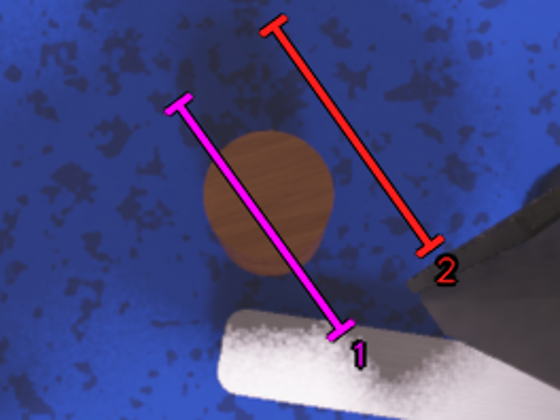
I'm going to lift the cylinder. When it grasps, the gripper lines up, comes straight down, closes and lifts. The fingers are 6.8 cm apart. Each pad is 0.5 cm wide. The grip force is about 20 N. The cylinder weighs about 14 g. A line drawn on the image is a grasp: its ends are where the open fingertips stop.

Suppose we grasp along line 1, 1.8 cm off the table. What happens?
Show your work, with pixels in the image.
Open fingertips: (178, 104) and (341, 330)
Way in: clear.
The fingers overlap it by 1.7 cm from their tips.
Width at the pads: 2.8 cm
Once gripped, the pads press on it about 5° from head-on.
Weight: about 14 g
Center of mass: (269, 209), 0.3 cm horizontally from the middle of where it's gripped
The pads can hold that.
Answer: It's held firmly, and lifts cleanly.
